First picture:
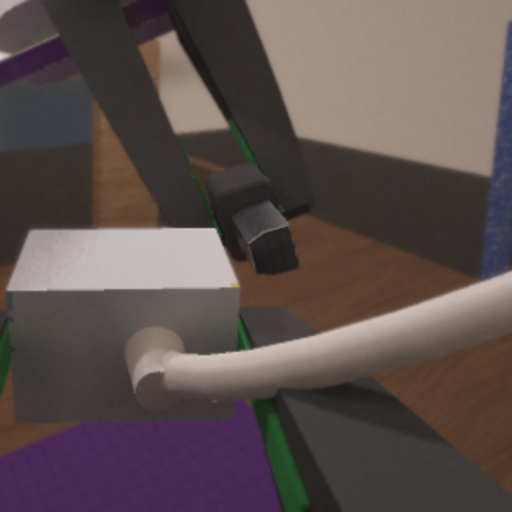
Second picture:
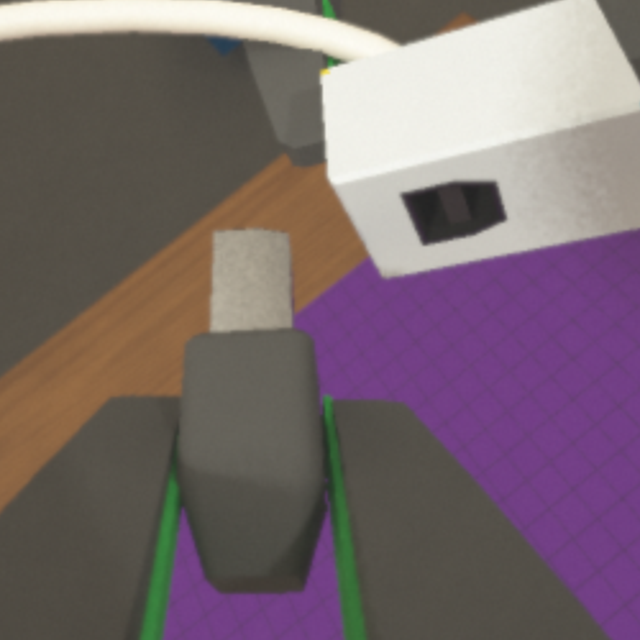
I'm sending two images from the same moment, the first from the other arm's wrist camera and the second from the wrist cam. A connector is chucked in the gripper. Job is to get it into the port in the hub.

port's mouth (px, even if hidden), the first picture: (147, 279)
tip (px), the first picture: (273, 252)
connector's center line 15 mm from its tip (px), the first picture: (248, 216)
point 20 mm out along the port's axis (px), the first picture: (142, 221)
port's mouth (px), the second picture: (456, 211)
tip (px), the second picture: (255, 247)
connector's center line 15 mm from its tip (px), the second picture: (255, 393)
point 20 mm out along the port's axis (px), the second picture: (501, 412)
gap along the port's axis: 0.002 m
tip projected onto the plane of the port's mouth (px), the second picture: (255, 235)
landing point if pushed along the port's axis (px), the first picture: (276, 258)
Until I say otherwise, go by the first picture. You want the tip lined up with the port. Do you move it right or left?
left
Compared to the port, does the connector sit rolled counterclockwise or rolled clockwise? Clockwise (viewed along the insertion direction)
clockwise
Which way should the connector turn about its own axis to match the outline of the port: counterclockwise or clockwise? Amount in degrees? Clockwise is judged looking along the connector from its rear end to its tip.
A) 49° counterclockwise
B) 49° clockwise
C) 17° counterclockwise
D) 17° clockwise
C
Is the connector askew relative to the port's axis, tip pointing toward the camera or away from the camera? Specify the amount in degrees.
3° toward
